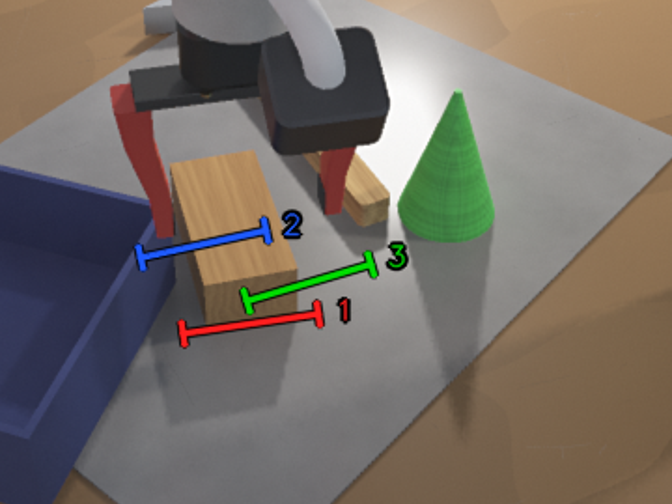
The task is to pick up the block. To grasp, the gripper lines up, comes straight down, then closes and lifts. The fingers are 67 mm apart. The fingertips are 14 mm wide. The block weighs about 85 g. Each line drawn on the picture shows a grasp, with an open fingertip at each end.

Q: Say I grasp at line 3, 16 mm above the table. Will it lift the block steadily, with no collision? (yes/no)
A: no
